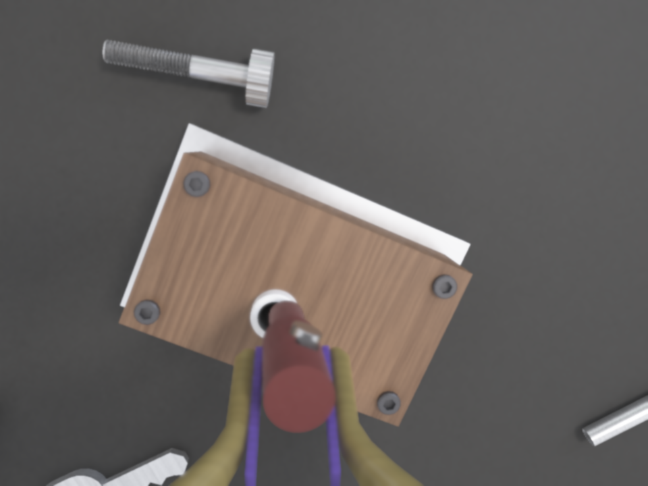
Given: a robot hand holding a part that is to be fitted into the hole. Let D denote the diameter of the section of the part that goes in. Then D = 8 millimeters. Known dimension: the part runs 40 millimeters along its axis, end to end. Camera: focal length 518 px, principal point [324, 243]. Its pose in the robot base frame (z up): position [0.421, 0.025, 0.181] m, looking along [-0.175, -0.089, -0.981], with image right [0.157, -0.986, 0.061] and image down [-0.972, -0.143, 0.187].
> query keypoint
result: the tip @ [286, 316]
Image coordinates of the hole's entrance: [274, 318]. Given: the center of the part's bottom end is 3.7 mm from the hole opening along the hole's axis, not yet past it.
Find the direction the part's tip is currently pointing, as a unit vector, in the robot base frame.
[-0.01, 0.06, -1.00]
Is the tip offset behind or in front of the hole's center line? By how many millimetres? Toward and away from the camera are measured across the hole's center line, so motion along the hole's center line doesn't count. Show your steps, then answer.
Tip at [286, 316], hole at [274, 318]
Gap along the axis ≈ 3.7 mm
Pushed straight in, it lands at [286, 311]
Its miss has a component of 7.7 px toward the viewer
Scale that way ≈ 3.99 px/mm
Offset = 7.7 / 3.99 = 1.9 mm
So: 1.9 mm in front
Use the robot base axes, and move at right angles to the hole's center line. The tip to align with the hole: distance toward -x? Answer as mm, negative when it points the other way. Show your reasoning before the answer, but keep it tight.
Move to the right ≈ -2.7 mm, along [0.08, -1.00, 0.00]
Move away from the viewer ≈ 1.9 mm, along [-1.00, -0.08, 0.00]
x: -2.7 × 0.08 + 1.9 × -1.0 = -2.1 mm
So: 2.1
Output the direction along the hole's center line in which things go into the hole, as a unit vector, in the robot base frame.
[0.00, 0.00, -1.00]
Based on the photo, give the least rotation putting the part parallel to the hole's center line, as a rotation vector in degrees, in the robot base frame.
[-4, 0, 0]
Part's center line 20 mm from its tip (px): [291, 349]
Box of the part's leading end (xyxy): [270, 300, 302, 331]
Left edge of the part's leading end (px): [270, 315]
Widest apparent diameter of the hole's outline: 35 px
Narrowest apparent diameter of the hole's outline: 33 px
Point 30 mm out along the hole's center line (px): [269, 372]
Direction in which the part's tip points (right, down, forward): [-0.12, -0.19, 0.97]
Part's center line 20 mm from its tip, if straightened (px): [285, 349]
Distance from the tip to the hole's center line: 3.3 mm
